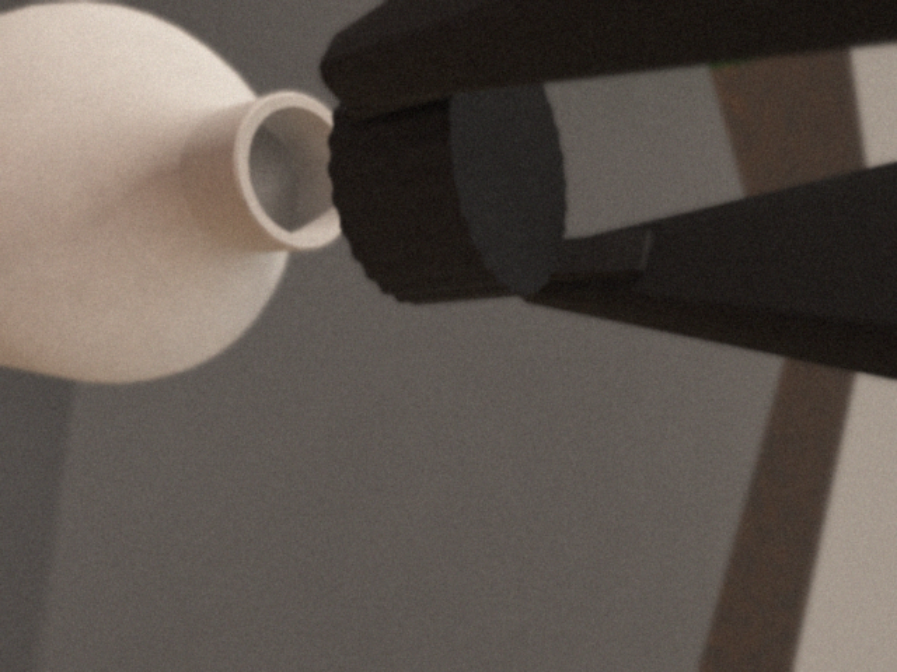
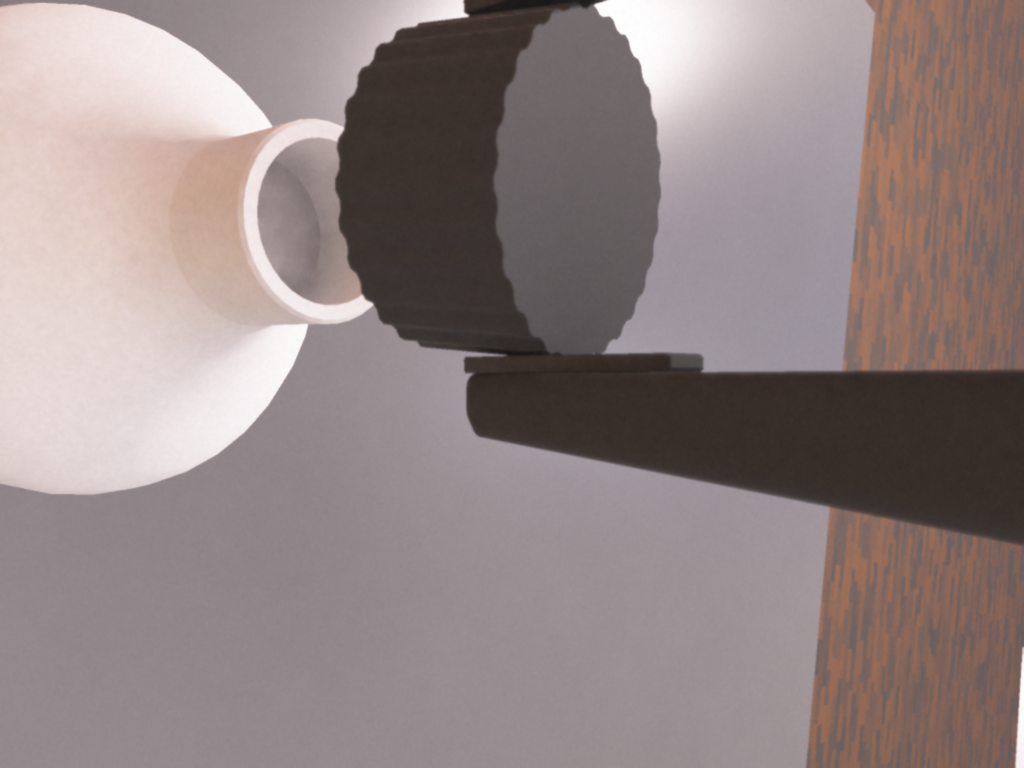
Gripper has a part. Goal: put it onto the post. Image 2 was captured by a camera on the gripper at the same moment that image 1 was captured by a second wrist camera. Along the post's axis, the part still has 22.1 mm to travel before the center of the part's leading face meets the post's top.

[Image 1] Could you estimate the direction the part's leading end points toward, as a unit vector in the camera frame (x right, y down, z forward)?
[-0.85, 0.05, 0.52]
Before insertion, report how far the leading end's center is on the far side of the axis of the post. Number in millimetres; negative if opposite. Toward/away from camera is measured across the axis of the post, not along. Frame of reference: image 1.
-3.7
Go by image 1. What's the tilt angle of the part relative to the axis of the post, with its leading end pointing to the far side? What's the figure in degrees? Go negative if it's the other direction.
-9
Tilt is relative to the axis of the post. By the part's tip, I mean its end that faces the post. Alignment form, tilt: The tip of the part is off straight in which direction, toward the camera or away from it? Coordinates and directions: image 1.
The tip is off straight by 9° toward the camera.
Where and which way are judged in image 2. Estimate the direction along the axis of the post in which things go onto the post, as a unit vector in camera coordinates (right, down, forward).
[-0.75, -0.02, 0.66]
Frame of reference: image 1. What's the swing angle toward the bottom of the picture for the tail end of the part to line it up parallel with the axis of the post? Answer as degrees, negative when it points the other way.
+3
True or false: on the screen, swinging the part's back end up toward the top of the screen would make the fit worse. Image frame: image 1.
True
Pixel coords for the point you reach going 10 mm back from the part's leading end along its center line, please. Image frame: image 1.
(483, 172)
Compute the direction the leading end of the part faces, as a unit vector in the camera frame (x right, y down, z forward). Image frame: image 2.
[-0.84, -0.10, 0.54]
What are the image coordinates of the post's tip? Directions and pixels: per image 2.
(327, 222)
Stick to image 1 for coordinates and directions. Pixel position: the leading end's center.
(406, 187)
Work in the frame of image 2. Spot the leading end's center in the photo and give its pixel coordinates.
(443, 190)
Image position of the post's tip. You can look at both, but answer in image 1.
(302, 172)
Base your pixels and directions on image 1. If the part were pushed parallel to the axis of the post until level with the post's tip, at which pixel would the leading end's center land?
(286, 201)
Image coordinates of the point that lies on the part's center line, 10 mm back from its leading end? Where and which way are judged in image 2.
(545, 189)
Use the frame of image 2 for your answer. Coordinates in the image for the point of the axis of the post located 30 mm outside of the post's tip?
(554, 189)
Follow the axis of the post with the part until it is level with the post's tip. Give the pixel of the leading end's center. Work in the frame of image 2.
(287, 215)
